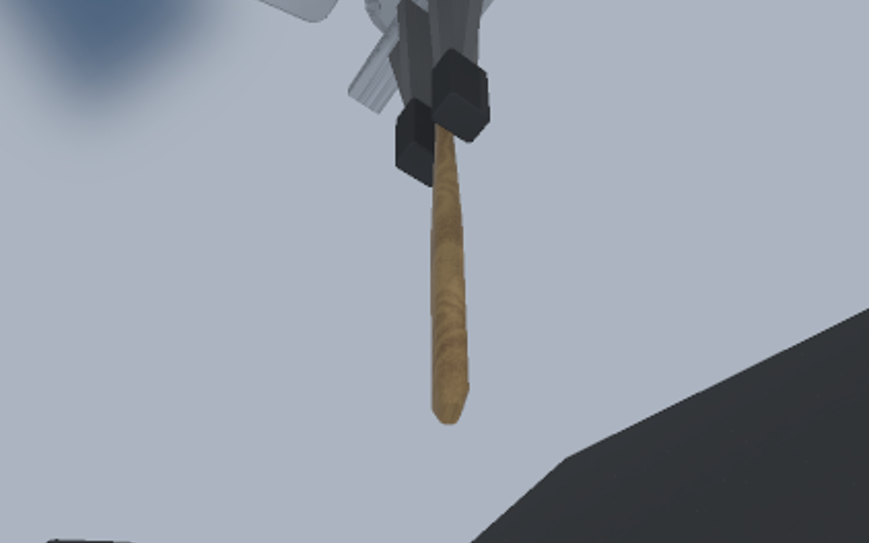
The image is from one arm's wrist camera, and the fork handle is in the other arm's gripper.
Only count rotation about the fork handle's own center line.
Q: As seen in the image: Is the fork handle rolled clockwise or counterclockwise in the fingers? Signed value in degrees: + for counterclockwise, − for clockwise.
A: 27
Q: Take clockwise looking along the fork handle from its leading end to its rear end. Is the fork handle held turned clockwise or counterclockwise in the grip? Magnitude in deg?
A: 27° counterclockwise
